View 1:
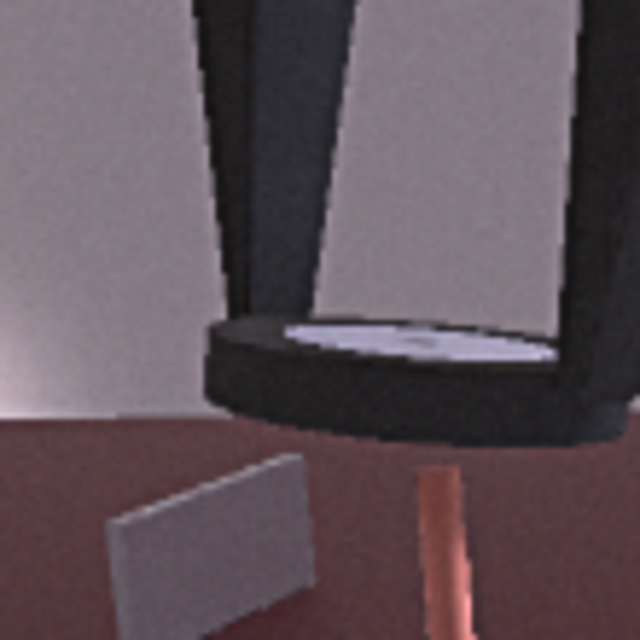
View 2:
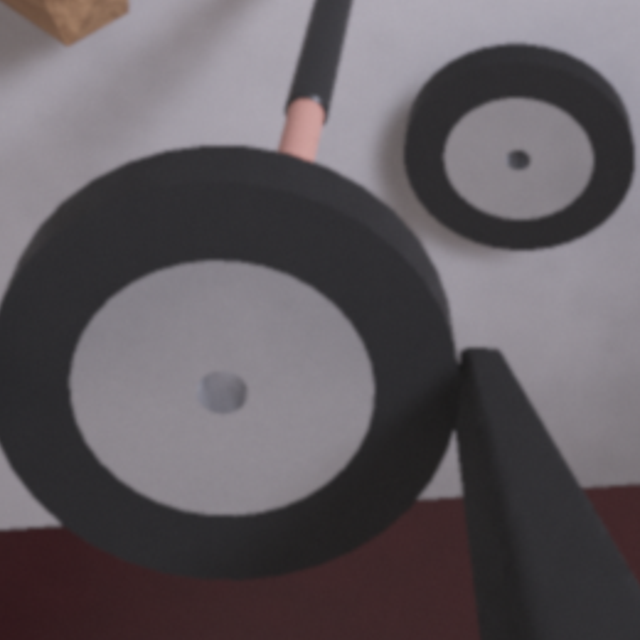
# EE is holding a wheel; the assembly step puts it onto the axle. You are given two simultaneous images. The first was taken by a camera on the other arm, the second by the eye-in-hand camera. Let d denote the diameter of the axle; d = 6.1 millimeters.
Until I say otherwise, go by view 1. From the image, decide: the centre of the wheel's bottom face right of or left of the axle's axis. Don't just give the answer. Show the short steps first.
Leading end at (412, 412), axle at (437, 469)
Gap along the axis ≈ 8.0 mm
Pushed straight on, it lands at (417, 469)
Its miss has a component of 20.1 px left
Scale that way ≈ 7.24 px/mm
Offset = 20.1 / 7.24 = 2.8 mm
Final answer: left

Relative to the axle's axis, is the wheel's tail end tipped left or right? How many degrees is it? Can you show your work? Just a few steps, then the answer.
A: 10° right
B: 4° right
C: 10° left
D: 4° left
Leading end at (412, 412)
10 mm back along its center line: (419, 340)
If it were straight, that would be at (406, 341)
The difference has a component of 13.3 px right
At about 7.33 px/mm, that's 13.3 / 7.33 = 1.8 mm
Its tail end leans asin(1.8 / 10) = 10° that way, so its leading end points left
Final answer: A

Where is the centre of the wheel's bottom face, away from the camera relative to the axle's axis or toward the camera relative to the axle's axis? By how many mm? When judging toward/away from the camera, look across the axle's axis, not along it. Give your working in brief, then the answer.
View 1: leading end at (412, 412), axle at (437, 469)
View 2: leading end at (228, 343), axle at (261, 297)
Let g be the gap along the axis, d the offset away from view 1's camera, and s the offset to the right in view 1
s ≈ -2.8 mm
In view 1 it looks 8.2 mm out along the axis: 0.98 g + 0.18 d = 8.2
In view 2 it looks -2.7 mm across the axis (right is positive): -0.82 d + 0.57 s = -2.7
Solving: g = 8.1 mm, d = 1.3 mm
Final answer: away, 1.3 mm
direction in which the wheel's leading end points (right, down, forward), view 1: [-0.06, 0.97, 0.25]
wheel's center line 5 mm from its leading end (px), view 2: (225, 367)
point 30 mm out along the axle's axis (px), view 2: (216, 479)
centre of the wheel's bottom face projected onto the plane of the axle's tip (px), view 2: (239, 300)

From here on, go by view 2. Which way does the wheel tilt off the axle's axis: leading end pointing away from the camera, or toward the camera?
away

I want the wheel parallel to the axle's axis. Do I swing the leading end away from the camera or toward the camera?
toward
